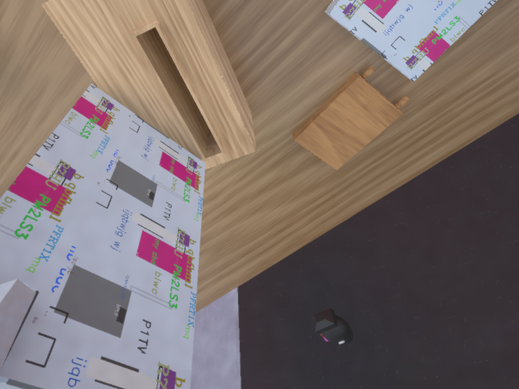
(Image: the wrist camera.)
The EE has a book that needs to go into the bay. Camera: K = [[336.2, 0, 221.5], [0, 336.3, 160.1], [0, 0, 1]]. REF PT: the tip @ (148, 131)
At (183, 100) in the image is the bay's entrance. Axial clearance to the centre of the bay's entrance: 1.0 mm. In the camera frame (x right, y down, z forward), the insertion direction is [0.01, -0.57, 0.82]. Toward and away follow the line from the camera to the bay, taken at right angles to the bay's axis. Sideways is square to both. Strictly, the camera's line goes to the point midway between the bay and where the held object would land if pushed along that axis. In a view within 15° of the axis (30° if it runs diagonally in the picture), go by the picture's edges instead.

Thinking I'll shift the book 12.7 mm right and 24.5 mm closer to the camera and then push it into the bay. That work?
Not yet. Roll the book 24.2° clockwise, as seen from its rear end. Then make that move, and slide it straight in.
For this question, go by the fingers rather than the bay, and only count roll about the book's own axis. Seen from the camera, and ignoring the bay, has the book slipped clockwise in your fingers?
No
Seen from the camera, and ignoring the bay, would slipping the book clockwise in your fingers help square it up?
Yes
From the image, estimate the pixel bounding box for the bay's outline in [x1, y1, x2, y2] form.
[135, 26, 221, 158]
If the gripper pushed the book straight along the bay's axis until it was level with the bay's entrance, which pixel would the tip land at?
(148, 130)
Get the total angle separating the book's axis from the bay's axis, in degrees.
1.3°
